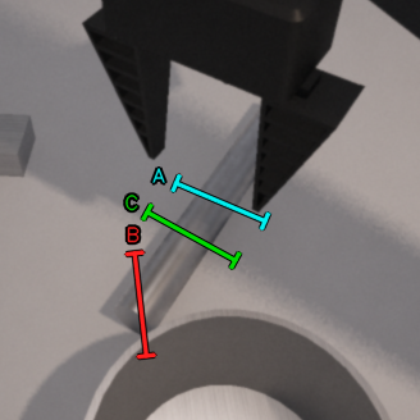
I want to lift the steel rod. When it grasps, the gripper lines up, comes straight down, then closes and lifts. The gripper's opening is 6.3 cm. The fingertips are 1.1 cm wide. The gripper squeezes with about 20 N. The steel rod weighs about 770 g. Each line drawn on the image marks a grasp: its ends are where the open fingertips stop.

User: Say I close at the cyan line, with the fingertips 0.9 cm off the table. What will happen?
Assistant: It's held firmly, and lifts cleanly.
